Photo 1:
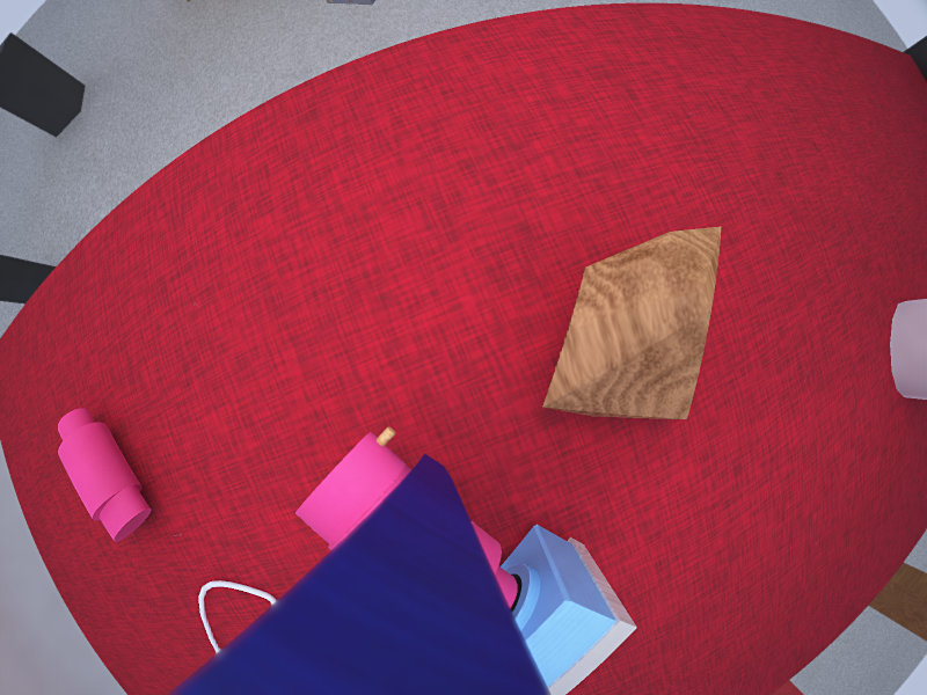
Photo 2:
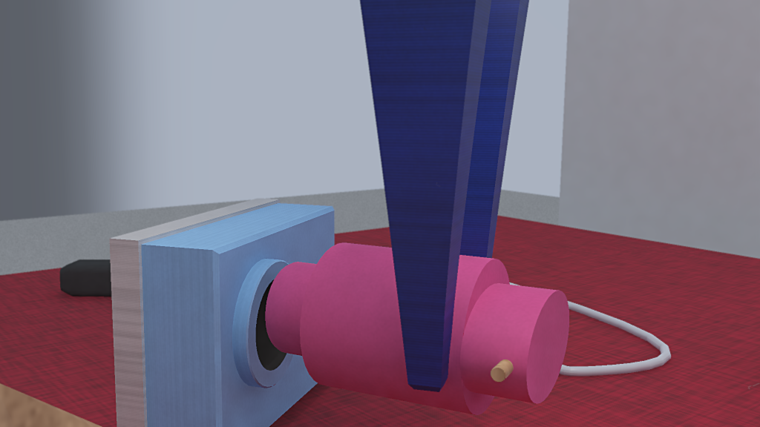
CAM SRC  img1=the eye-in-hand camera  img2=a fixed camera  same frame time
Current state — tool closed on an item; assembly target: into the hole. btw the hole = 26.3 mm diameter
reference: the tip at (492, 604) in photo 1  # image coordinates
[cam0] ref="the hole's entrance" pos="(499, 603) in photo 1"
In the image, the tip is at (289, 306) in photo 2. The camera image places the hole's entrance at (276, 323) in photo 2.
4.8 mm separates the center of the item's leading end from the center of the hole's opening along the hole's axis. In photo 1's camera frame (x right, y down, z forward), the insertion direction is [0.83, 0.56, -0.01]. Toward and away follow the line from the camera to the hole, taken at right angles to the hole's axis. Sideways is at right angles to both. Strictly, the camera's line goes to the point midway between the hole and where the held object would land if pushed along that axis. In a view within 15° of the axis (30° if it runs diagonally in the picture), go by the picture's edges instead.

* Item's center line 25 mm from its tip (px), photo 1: (440, 566)
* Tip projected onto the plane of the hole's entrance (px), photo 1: (503, 609)
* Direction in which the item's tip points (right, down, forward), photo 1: [0.73, 0.68, -0.01]
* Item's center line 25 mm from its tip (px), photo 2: (370, 318)
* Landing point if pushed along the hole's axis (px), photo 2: (273, 305)
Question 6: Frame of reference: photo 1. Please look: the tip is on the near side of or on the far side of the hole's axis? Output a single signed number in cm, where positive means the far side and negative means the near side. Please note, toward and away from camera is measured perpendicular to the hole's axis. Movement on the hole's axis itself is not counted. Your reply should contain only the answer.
-0.6
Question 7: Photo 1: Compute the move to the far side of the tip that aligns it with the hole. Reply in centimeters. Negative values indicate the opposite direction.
0.6
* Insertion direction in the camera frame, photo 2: [-0.95, -0.06, 0.30]
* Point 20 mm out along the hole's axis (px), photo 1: (455, 580)
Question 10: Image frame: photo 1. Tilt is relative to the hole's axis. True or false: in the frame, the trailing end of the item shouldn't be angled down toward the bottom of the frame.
False
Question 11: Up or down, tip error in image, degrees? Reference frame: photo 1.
Down 8°
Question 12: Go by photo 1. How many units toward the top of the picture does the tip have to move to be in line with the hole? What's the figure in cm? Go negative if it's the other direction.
0.1
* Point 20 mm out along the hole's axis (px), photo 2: (343, 330)
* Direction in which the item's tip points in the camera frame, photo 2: [-0.90, -0.08, 0.43]
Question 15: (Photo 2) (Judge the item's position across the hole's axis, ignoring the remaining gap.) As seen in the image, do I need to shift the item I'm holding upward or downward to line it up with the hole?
downward
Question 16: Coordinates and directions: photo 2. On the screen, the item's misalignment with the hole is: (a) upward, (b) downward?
(a) upward
